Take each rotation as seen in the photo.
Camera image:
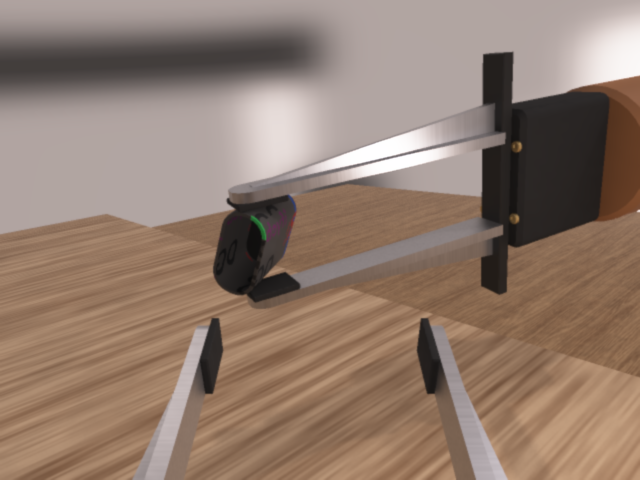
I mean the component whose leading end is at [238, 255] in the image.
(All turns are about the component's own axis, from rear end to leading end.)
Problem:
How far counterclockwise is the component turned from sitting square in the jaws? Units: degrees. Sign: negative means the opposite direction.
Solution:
-23

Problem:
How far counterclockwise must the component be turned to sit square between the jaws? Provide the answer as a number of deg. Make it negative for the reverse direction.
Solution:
23
